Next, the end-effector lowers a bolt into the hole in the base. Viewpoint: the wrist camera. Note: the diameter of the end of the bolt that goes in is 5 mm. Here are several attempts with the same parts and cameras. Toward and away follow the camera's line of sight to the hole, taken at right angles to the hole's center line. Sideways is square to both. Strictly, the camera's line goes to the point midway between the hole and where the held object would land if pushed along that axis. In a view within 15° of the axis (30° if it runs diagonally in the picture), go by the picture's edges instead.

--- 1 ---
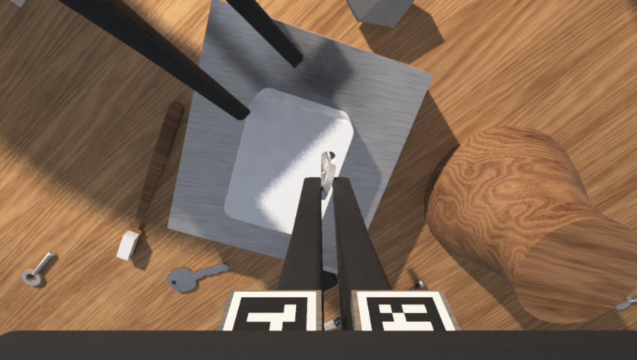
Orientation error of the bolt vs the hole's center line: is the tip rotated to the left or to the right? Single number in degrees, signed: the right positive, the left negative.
1
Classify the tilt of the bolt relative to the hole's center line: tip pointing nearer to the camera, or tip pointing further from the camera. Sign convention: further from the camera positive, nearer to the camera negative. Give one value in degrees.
0
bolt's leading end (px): (326, 155)
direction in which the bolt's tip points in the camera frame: [0.02, -0.38, 0.92]

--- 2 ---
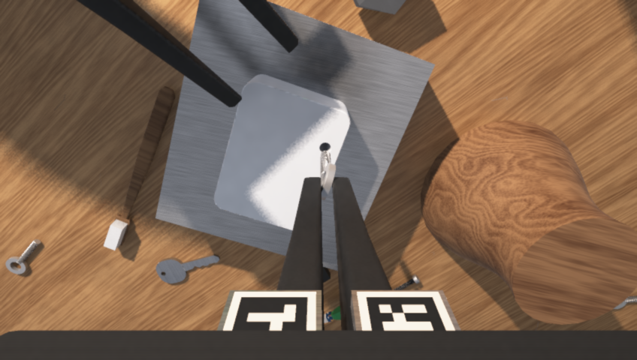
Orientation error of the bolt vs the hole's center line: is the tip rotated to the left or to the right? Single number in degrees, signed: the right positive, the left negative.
1
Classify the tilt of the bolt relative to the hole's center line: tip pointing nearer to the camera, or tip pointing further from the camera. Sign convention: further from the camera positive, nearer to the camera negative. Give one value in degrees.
0
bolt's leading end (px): (325, 154)
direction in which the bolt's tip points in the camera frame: [0.01, -0.40, 0.92]

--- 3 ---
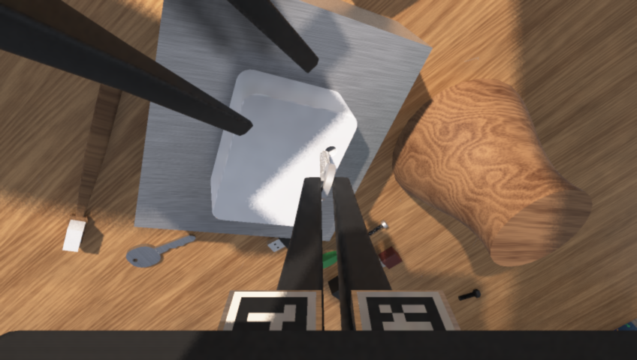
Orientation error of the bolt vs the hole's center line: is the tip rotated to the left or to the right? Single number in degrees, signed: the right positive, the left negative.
7
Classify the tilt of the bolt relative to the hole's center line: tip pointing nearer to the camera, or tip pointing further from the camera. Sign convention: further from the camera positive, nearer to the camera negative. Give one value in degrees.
21
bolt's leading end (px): (324, 155)
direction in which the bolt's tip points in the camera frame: [0.00, -0.40, 0.92]

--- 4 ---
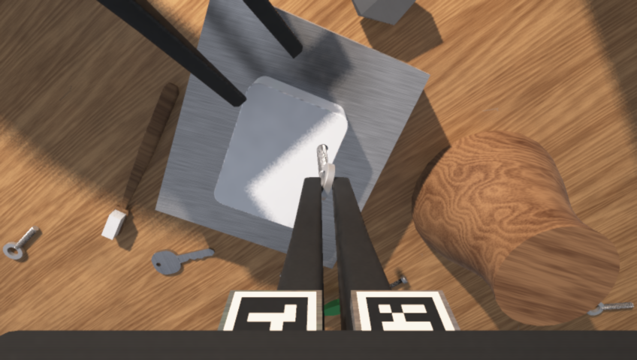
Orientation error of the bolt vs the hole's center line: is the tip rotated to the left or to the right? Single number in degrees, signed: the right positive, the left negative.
-2
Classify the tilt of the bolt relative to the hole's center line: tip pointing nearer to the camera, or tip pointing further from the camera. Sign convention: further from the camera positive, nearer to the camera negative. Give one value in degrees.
-6
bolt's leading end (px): (321, 148)
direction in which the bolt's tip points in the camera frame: [-0.04, -0.48, 0.87]

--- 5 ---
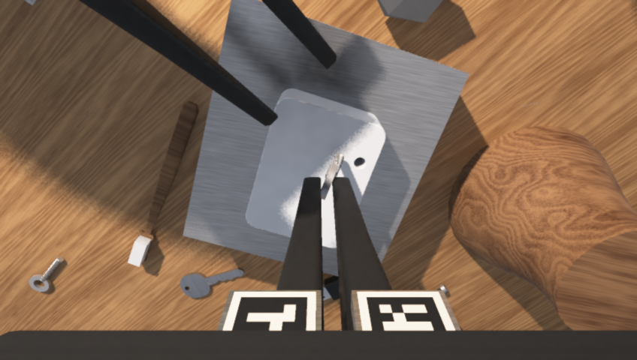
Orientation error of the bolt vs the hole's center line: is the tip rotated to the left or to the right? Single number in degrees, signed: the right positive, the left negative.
10
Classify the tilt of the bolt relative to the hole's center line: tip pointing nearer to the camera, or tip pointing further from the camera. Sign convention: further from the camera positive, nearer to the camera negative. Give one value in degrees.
4
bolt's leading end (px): (339, 157)
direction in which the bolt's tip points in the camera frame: [0.18, -0.36, 0.92]

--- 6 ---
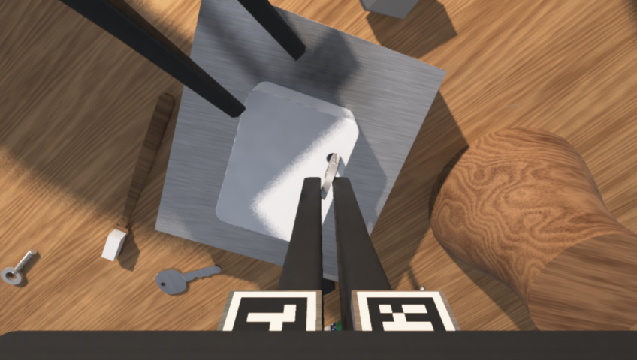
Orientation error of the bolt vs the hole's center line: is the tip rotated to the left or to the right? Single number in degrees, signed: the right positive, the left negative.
8
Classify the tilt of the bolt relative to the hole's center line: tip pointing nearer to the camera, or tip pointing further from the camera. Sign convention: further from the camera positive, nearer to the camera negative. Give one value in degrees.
3
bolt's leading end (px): (336, 157)
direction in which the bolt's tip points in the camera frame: [0.15, -0.35, 0.92]

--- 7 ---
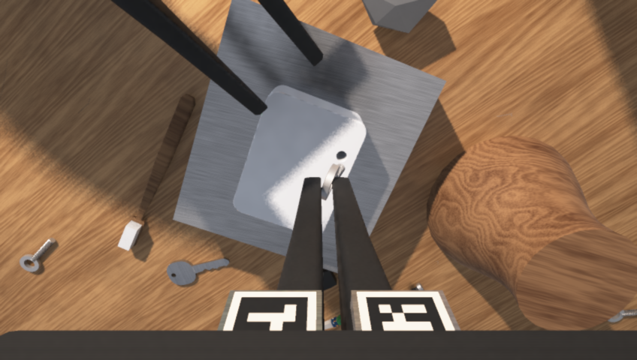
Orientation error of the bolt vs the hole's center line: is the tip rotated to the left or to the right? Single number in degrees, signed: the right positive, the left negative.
9
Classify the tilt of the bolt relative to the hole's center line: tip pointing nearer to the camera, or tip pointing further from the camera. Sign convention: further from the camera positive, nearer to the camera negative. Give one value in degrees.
11
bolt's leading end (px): (340, 168)
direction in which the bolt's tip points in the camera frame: [0.19, -0.20, 0.96]

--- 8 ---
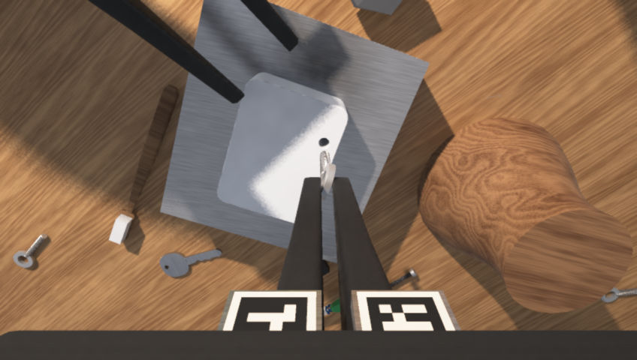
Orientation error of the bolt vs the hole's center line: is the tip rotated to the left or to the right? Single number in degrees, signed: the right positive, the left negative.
0
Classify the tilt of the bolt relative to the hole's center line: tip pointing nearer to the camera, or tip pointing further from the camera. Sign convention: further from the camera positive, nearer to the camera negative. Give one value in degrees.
0
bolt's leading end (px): (324, 155)
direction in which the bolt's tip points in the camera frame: [0.00, -0.40, 0.92]
